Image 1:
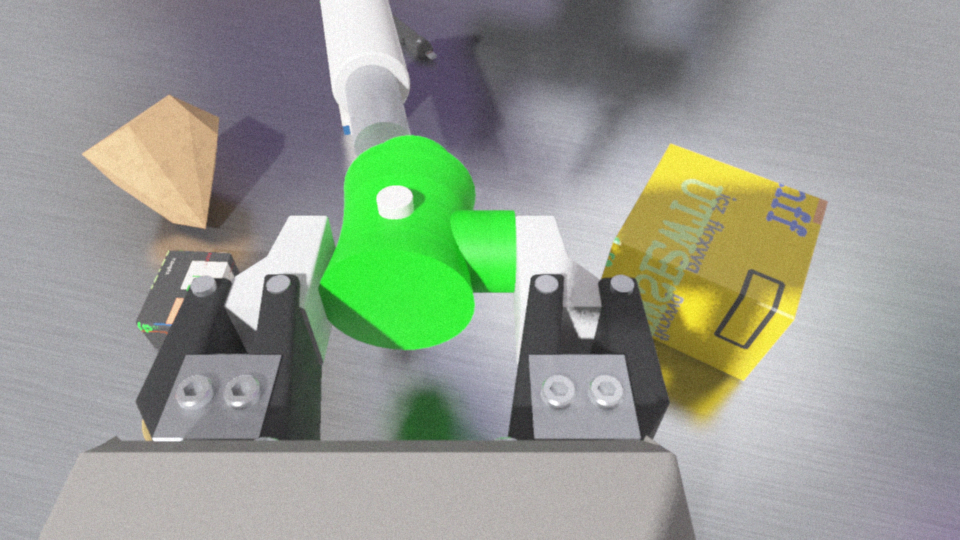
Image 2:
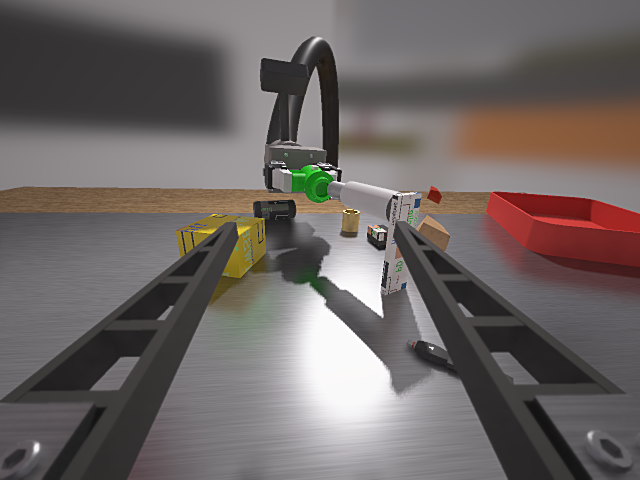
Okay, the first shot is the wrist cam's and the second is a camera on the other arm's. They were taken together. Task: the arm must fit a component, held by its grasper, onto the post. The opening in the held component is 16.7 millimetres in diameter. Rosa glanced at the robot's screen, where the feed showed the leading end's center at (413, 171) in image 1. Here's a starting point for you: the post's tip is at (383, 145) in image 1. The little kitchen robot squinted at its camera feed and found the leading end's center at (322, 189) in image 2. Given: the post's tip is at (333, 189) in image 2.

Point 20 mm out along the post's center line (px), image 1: (393, 194)
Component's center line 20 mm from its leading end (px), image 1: (407, 220)
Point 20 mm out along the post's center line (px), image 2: (323, 186)
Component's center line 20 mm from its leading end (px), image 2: (317, 185)
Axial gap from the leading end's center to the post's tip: 10.0 mm
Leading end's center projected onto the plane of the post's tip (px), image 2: (327, 191)
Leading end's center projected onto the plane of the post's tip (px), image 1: (407, 147)
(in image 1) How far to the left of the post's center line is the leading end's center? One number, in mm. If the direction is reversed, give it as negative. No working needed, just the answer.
-6.6
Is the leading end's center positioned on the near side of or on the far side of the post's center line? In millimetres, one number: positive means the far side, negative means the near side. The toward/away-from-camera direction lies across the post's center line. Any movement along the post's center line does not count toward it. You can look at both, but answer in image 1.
2.4
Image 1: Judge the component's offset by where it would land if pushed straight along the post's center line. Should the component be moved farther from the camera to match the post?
No
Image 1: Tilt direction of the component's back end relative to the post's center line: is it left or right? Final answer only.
Left
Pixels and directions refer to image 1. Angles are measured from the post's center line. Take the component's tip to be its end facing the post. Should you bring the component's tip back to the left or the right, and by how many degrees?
The left, 13°
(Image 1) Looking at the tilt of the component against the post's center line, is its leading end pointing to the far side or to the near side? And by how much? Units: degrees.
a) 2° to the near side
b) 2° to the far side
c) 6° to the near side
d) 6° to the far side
d
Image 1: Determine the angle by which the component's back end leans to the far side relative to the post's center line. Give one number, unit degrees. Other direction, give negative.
-6
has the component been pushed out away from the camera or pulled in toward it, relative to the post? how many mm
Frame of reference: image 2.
pulled in toward the camera, 5.9 mm
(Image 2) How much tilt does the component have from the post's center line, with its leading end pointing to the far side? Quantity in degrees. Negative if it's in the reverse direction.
-11
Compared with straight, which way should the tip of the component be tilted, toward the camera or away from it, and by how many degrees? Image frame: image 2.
Away from the camera, 11°
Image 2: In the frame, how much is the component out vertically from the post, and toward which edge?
3.8 mm, toward the bottom edge
